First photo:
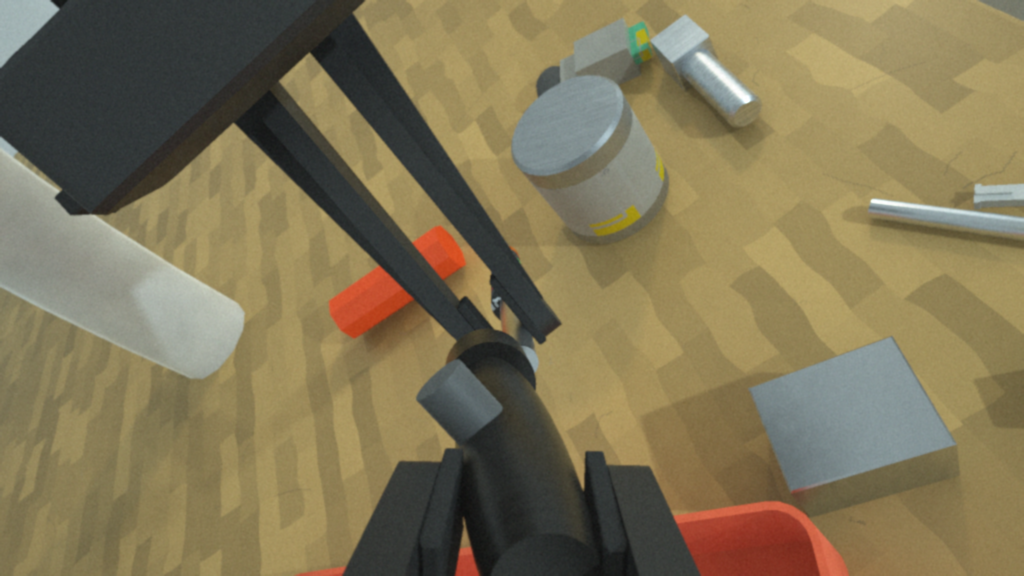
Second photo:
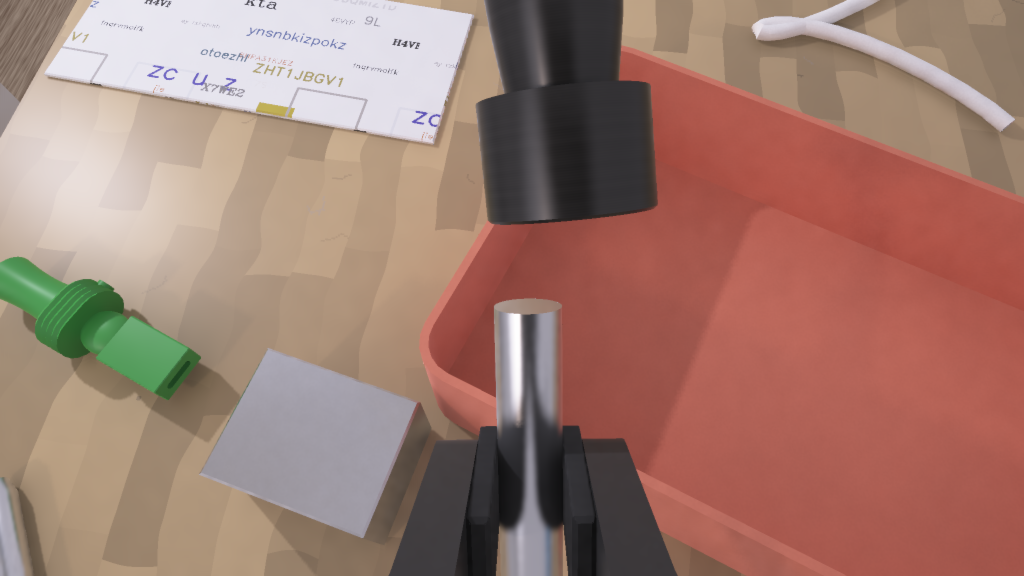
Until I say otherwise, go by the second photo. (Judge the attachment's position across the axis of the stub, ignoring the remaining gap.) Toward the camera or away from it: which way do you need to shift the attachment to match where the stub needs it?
Away
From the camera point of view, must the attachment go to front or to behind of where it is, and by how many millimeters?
To behind, 6.1 mm
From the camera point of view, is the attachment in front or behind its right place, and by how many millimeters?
In front, 6.1 mm
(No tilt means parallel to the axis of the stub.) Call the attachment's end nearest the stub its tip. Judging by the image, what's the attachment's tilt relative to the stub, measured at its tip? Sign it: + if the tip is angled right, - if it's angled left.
5°
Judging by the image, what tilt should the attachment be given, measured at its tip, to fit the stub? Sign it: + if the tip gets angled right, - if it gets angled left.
-5°
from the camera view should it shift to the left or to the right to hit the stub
to the left
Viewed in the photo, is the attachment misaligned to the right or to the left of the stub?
Right
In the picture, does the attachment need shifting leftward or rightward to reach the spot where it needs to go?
It needs shifting leftward.
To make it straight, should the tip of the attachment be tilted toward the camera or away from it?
The tip should be tilted 2° away from the camera.
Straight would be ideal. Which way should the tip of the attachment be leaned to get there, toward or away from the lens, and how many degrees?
Away from the lens, 2°
